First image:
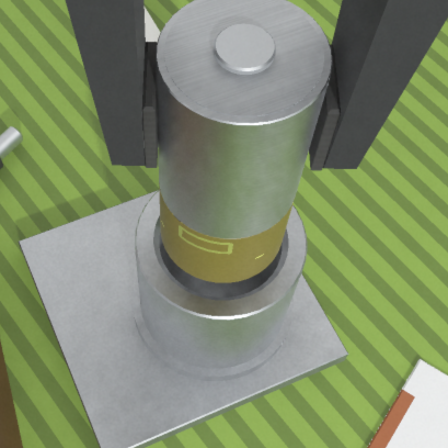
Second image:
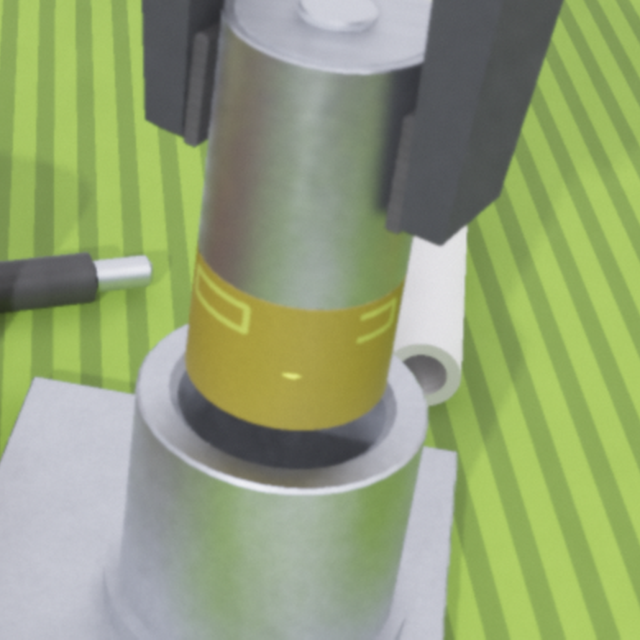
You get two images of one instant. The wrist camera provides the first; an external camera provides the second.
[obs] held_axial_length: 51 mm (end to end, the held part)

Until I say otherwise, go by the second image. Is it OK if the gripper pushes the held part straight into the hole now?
Yes. It's lined up and straight, so slide it straight in.
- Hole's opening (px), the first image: [221, 238]
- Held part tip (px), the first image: [221, 228]
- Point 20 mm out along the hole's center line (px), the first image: [227, 186]
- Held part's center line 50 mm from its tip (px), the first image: [244, 52]
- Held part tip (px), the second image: [285, 367]
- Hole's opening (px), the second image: [282, 394]
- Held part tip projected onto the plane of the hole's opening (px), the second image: [281, 393]
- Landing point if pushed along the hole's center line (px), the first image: [220, 238]
